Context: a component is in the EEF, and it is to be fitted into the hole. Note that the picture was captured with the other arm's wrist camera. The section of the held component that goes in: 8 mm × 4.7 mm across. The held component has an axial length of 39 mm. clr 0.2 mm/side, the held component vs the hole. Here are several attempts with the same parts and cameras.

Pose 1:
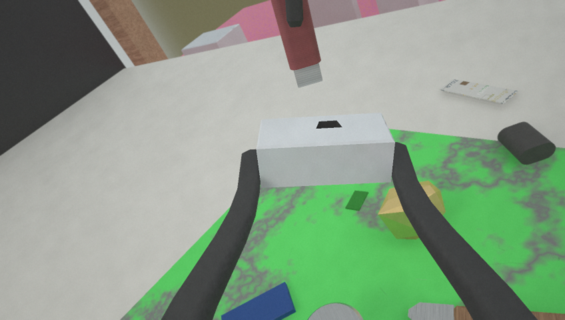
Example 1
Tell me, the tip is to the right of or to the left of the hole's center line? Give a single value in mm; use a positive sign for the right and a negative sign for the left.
-5.9
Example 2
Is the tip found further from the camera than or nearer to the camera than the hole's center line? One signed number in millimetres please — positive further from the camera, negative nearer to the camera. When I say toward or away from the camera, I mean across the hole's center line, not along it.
-0.5
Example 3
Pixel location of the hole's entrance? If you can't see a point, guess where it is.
[328, 124]
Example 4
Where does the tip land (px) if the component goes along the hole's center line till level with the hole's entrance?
[311, 125]
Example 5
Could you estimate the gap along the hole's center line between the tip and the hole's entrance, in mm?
15.7 mm

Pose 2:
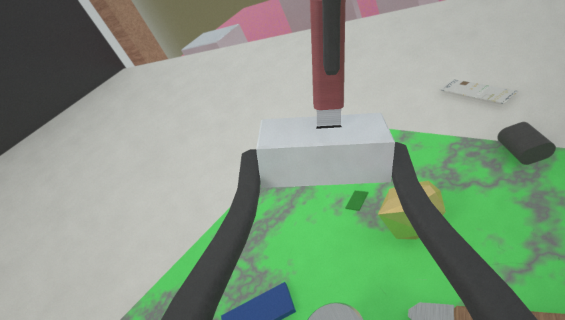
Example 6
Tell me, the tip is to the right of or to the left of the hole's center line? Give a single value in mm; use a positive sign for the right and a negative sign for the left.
0.0
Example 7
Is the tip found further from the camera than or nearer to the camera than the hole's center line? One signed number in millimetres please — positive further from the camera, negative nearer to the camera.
0.0
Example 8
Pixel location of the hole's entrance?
[328, 124]
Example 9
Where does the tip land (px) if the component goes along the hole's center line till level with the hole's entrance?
[328, 124]
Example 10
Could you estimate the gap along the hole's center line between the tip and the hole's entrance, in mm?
0.7 mm

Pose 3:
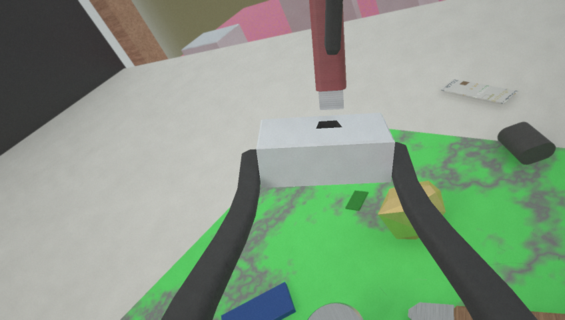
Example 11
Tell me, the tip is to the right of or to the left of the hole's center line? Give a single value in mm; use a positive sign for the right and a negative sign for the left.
1.3
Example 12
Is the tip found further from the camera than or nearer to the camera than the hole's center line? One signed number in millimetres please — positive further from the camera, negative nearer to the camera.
2.1
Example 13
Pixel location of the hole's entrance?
[328, 124]
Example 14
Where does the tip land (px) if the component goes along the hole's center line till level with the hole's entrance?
[332, 121]
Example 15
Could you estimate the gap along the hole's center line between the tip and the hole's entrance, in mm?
5.2 mm

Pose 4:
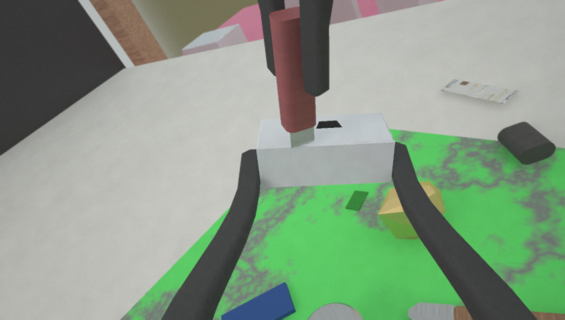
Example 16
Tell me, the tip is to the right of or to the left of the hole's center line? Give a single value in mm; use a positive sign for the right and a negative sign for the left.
-9.5
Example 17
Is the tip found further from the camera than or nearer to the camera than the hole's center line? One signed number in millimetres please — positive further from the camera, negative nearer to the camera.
-11.7
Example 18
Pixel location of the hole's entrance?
[328, 124]
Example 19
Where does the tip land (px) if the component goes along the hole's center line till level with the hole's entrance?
[299, 142]
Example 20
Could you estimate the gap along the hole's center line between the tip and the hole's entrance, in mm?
0.6 mm

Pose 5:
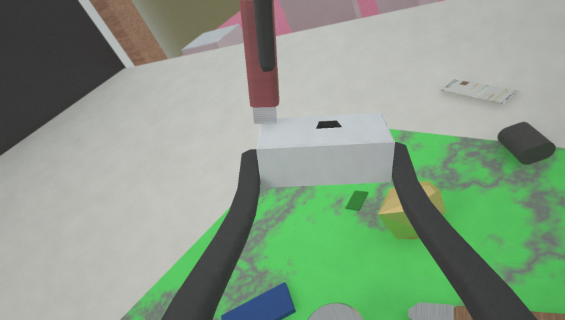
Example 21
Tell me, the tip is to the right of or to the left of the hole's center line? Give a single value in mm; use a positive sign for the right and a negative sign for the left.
-21.4
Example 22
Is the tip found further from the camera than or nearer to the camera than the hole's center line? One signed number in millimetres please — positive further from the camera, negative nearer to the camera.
3.7
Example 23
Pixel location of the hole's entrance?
[328, 124]
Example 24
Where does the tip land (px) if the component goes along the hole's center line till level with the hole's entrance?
[266, 123]
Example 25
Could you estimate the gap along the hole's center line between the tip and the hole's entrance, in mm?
0.9 mm

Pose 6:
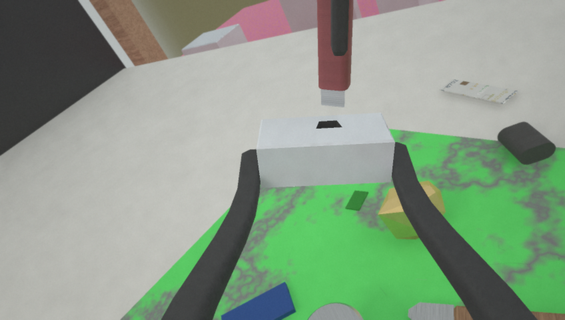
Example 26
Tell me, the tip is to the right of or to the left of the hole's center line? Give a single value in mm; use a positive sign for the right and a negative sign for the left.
2.0
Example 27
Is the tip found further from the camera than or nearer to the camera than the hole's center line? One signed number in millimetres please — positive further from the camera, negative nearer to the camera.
3.7
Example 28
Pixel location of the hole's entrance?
[328, 124]
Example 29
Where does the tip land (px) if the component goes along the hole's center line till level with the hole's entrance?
[334, 119]
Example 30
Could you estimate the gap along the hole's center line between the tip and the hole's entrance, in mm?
6.1 mm

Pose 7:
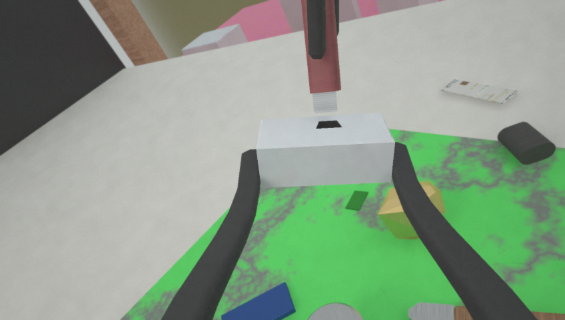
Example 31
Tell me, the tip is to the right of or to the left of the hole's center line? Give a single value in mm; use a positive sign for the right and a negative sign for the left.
-0.3
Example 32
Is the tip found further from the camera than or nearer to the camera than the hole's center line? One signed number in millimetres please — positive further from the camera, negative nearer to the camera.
1.8
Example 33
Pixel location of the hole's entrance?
[328, 124]
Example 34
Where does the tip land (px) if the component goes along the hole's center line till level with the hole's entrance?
[327, 121]
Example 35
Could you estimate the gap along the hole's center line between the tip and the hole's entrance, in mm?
4.0 mm

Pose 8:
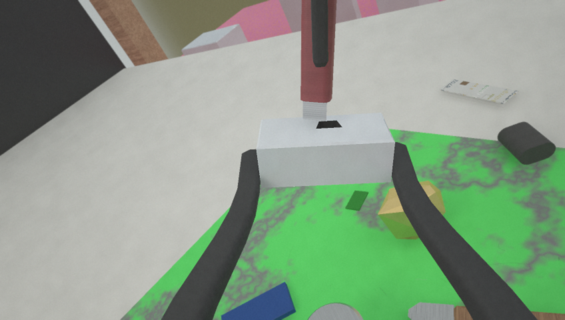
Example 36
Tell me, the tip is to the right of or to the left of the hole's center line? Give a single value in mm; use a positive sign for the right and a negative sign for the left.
-4.2
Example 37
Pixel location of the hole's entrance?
[328, 124]
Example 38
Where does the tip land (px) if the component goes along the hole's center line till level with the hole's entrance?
[316, 124]
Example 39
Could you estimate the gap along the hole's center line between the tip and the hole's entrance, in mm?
2.7 mm
